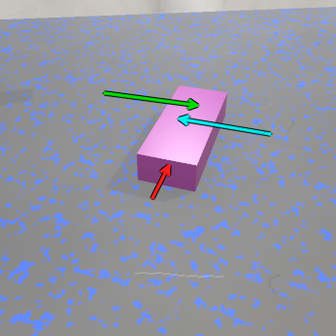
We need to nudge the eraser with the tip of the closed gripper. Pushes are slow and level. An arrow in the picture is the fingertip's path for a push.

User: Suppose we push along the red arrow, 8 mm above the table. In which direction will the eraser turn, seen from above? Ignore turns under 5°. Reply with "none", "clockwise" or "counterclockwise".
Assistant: none
